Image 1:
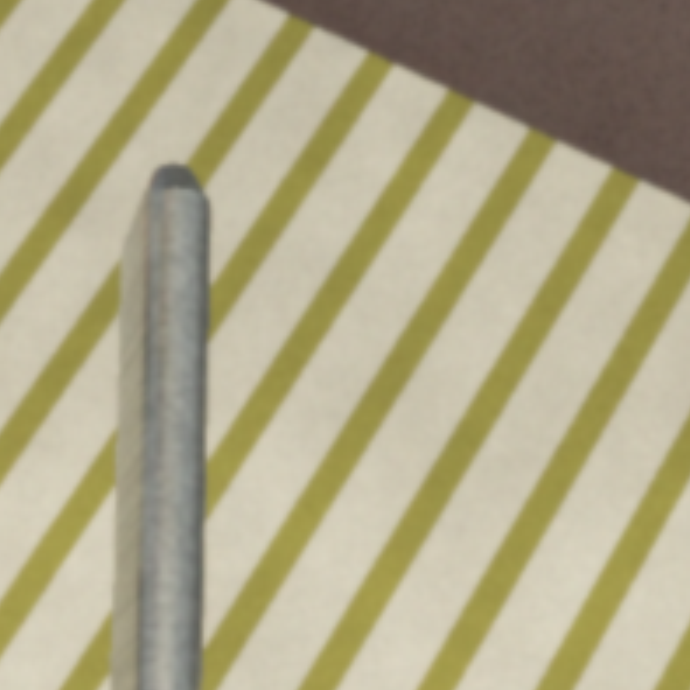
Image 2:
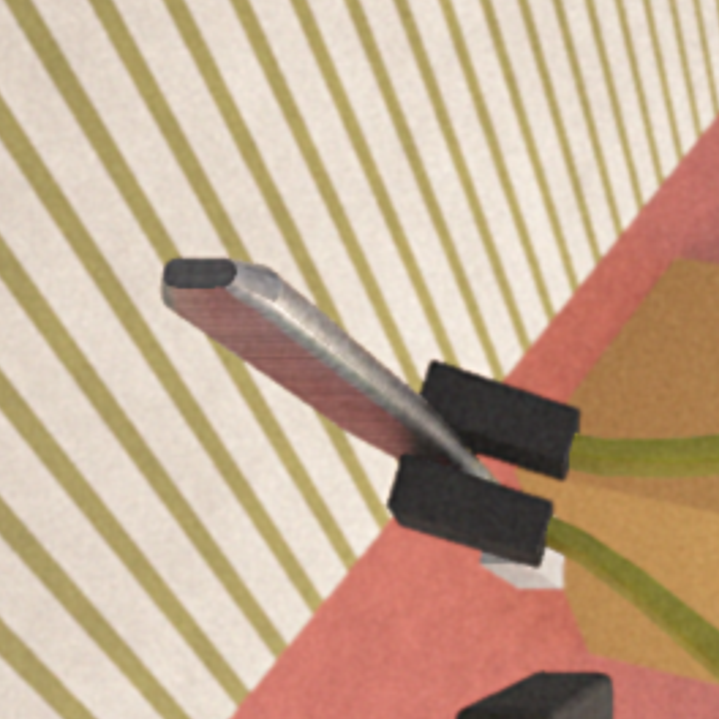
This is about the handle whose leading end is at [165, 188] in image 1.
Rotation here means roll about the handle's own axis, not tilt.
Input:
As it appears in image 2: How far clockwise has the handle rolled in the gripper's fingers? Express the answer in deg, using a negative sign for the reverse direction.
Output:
-14
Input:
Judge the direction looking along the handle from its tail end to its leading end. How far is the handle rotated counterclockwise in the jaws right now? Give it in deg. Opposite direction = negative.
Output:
-14
